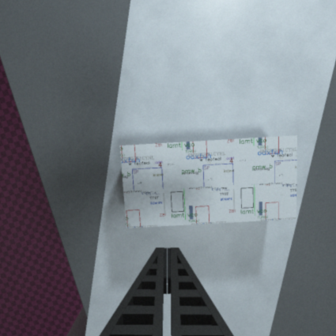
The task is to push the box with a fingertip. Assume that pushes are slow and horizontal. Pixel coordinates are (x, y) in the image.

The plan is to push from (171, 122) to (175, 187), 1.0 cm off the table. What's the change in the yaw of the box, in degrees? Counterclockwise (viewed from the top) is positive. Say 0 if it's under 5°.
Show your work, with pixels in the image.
In the image, it goes mostly down.
The center of mass is at (204, 179).
The push's line passes left of the center of mass.
Pushing down, left of the center of mass, turns it counterclockwise.
Answer: 29
